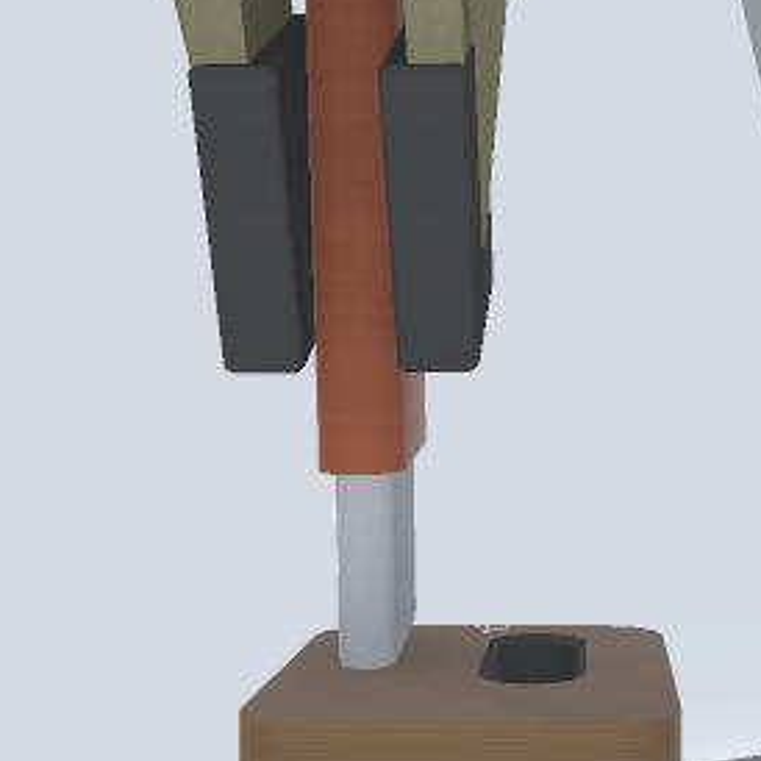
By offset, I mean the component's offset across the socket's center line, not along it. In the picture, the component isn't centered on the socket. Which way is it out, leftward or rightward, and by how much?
Leftward, 15.1 mm
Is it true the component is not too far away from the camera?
No
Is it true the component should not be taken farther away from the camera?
Yes
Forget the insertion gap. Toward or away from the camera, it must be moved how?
Toward the camera
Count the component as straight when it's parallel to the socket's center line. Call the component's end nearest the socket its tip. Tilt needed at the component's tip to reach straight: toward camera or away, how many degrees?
Toward, 6°
